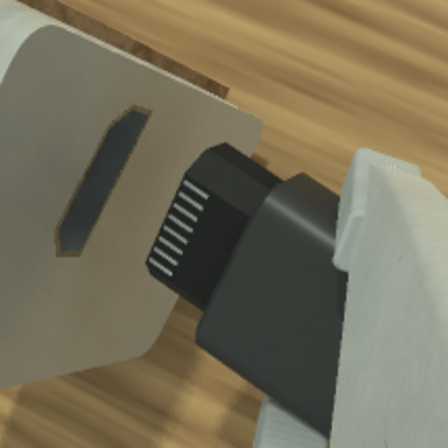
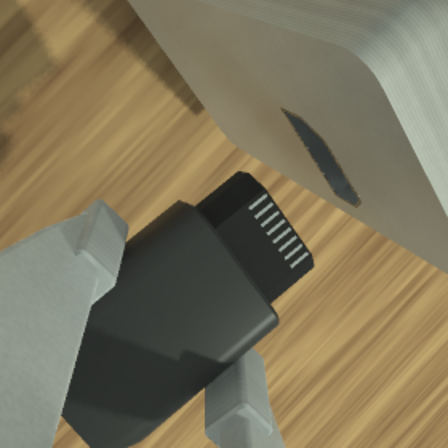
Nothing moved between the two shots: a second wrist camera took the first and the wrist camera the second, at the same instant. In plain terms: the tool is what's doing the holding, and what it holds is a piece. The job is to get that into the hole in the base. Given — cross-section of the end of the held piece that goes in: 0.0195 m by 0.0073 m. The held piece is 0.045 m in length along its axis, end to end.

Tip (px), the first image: [179, 211]
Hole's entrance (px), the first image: [99, 181]
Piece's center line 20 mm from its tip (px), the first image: [309, 300]
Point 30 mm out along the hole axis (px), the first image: [300, 294]
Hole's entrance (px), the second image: [326, 162]
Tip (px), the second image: [281, 219]
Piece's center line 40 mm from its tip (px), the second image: [84, 381]
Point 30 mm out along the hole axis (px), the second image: [191, 292]
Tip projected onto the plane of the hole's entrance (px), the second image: [332, 170]
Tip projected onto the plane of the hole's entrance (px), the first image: [104, 169]
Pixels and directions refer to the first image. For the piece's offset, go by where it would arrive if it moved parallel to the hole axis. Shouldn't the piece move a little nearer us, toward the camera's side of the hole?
No
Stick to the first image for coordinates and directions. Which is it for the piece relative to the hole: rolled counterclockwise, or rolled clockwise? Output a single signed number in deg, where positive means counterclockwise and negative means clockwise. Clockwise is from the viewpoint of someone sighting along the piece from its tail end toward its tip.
20.0
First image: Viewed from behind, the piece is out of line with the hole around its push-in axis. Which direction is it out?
Counterclockwise
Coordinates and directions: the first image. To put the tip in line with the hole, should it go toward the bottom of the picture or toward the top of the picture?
Down
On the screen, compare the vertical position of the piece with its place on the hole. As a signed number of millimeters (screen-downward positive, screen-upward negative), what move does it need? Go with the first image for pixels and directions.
+1.6 mm
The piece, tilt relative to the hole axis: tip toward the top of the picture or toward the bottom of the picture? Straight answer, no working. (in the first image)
Up
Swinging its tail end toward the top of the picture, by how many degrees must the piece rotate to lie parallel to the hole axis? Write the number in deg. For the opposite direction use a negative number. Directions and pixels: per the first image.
5.1
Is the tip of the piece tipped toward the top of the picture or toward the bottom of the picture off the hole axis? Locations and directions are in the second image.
Down
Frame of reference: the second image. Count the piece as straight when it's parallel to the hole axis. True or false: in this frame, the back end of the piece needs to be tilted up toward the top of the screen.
False
